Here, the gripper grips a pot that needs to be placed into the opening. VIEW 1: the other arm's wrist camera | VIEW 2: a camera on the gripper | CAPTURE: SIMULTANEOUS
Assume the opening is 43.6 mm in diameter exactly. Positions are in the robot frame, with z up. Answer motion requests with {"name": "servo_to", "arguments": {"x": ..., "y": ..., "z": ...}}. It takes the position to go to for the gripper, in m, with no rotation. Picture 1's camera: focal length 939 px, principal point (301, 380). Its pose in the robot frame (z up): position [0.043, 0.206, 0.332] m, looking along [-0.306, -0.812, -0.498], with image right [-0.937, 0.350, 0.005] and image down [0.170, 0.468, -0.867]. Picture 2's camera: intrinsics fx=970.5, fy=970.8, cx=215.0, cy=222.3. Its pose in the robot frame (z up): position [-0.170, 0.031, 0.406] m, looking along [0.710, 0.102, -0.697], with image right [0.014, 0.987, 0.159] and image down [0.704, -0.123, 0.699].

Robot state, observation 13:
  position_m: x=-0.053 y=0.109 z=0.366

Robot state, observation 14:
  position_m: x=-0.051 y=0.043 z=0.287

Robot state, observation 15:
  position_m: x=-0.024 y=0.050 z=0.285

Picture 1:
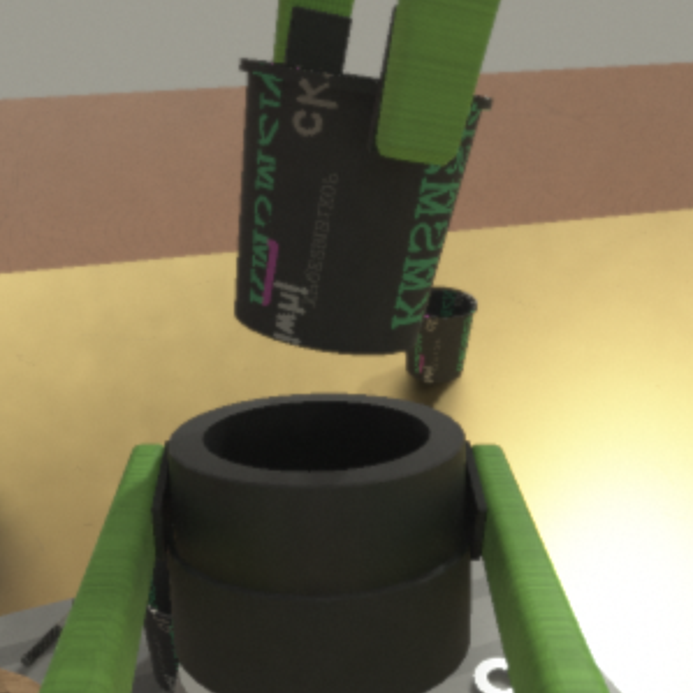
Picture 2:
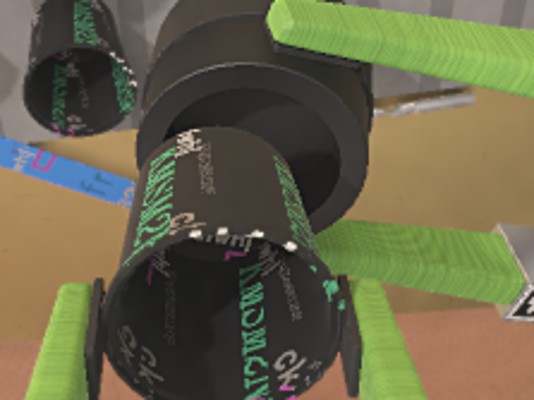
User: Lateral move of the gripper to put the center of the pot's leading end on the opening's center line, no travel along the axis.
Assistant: {"name": "servo_to", "arguments": {"x": -0.019, "y": 0.056, "z": 0.287}}

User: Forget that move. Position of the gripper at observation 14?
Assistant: x=-0.051 y=0.043 z=0.287

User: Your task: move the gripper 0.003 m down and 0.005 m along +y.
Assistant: {"name": "servo_to", "arguments": {"x": -0.024, "y": 0.055, "z": 0.282}}
